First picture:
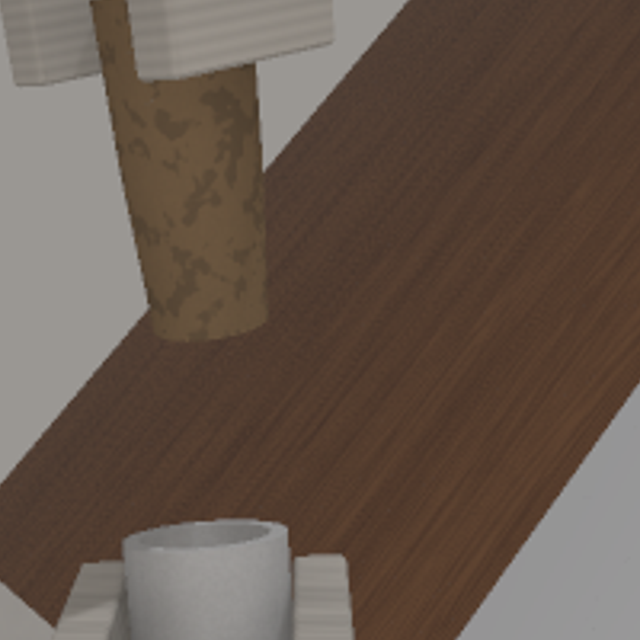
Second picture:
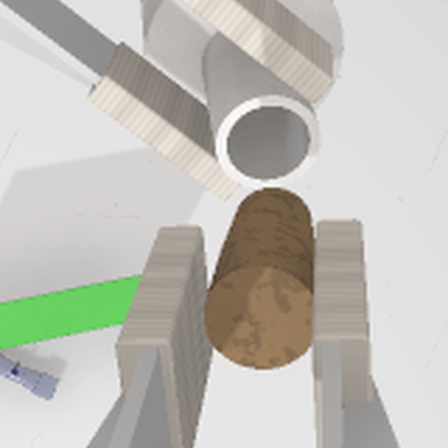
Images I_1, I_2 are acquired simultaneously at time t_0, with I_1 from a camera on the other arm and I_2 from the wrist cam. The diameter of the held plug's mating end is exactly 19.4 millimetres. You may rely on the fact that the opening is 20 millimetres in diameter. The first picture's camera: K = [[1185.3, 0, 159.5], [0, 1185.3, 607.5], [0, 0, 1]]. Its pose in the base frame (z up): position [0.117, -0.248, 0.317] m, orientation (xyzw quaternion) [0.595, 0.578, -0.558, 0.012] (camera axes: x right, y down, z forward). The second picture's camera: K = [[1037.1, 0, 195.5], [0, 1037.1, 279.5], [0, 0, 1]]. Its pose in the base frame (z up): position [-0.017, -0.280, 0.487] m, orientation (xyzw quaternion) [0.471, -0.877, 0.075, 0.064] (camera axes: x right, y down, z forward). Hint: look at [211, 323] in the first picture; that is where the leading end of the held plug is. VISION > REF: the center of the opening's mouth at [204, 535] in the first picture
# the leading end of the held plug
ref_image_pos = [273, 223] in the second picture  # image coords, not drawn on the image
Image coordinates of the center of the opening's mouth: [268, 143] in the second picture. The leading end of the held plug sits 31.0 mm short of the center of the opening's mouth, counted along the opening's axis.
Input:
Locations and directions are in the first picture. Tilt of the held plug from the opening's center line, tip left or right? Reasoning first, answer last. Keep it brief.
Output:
Tip at [211, 323]
30 mm back along its center line: [183, 100]
If it were straight, that would be at [194, 101]
The difference has a component of 11.8 px left
At about 7.4 px/mm, that's 11.8 / 7.4 = 1.6 mm
Its back end leans asin(1.6 / 30) = 3° that way, so its tip points right
Final answer: Right

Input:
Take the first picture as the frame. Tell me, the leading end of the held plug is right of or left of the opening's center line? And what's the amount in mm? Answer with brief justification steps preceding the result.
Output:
Tip at [211, 323], opening at [204, 535]
Gap along the axis ≈ 31.0 mm
Pushed straight in, it lands at [226, 535]
Its miss has a component of 21.5 px right
Scale that way ≈ 6.63 px/mm
Offset = 21.5 / 6.63 = 3.2 mm
Final answer: 3.2 mm right

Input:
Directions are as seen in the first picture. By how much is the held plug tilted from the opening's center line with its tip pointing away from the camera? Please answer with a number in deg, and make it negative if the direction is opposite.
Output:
+15

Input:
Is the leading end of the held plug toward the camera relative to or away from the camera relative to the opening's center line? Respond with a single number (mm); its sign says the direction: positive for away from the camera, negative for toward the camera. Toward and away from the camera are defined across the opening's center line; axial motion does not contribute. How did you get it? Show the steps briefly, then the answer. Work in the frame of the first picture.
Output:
The first picture: tip at [211, 323], opening at [204, 535]
The second picture: tip at [273, 223], opening at [268, 143]
Let g be the gap along the axis, d the offset away from the first picture's camera, and s the offset to the right in the first picture
s ≈ 3.2 mm
In the first picture it looks 30.3 mm out along the axis: 0.98 g + 0.18 d = 30.3
In the second picture it looks -3.4 mm across the axis (right is positive): 0.67 d - 0.74 s = -3.4
Solving: g = 31.2 mm, d = -1.5 mm
Final answer: -1.5
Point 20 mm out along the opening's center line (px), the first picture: [194, 402]
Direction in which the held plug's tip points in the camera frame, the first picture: [0.14, 0.87, 0.47]
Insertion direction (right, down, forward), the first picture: [0.08, 0.97, 0.23]
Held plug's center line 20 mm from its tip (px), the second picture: [268, 263]
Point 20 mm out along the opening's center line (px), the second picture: [280, 188]
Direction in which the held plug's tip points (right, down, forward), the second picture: [0.12, -0.44, 0.89]
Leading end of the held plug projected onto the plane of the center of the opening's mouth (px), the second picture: [255, 151]

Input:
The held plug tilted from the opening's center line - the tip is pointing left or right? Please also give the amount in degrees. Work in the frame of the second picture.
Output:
8° right

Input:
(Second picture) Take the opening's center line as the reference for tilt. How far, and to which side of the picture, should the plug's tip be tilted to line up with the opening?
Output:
8° to the left
